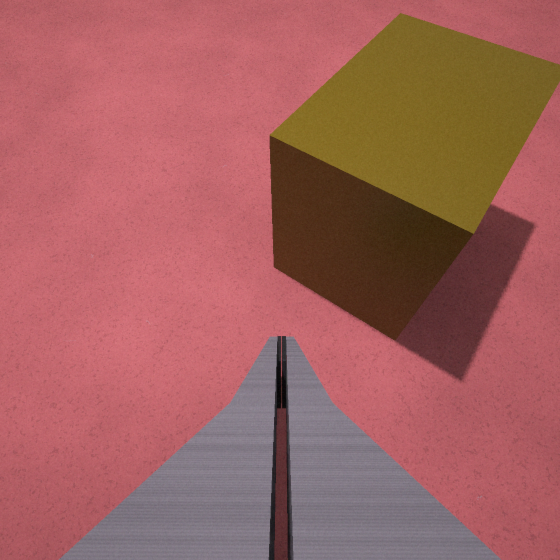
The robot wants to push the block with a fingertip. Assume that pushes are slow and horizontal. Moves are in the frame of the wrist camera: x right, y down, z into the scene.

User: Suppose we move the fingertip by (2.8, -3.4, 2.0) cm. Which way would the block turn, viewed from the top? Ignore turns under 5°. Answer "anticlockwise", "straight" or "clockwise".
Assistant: straight
